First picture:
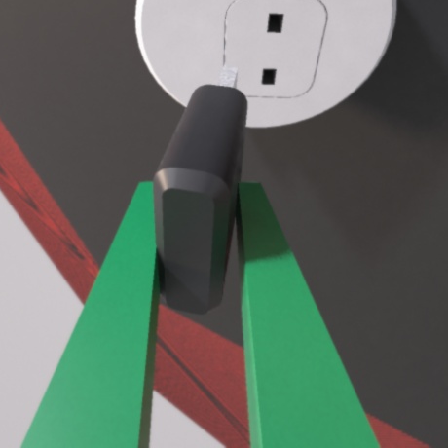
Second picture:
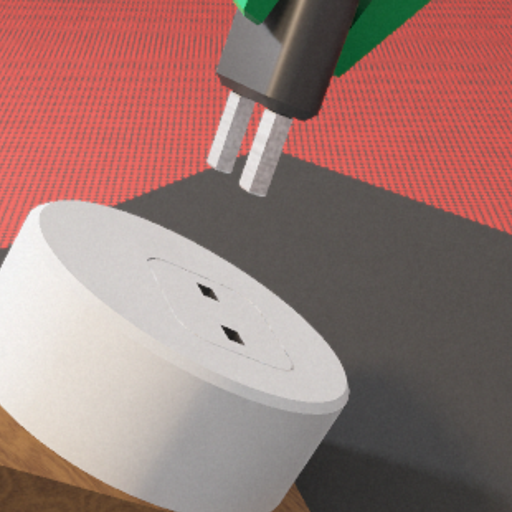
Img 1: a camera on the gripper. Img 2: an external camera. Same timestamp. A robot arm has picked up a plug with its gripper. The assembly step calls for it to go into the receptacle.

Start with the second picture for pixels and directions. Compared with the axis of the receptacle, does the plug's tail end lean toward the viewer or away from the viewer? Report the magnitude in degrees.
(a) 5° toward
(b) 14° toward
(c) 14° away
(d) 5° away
d
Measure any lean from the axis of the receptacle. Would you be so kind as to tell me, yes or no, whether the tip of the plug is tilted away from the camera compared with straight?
No
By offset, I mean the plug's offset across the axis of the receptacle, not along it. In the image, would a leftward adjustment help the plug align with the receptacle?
No
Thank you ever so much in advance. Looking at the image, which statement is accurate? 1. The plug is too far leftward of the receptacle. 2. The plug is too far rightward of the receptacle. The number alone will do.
1
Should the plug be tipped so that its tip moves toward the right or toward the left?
Its tip should move toward the left.
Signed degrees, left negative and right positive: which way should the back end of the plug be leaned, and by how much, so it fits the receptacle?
+11°
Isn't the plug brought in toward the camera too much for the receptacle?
Yes
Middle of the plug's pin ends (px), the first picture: (227, 110)
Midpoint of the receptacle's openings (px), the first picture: (271, 51)
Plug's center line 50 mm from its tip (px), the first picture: (189, 249)
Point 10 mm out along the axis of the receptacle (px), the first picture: (274, 67)
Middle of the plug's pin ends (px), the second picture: (234, 180)
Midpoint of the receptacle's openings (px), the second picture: (219, 313)
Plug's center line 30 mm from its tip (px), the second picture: (280, 48)
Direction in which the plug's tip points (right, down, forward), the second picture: [-0.35, 0.90, 0.25]
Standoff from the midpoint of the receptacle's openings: 30.9 mm
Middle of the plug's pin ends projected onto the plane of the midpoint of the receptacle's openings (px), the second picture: (167, 293)
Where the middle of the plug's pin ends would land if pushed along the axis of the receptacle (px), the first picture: (229, 53)
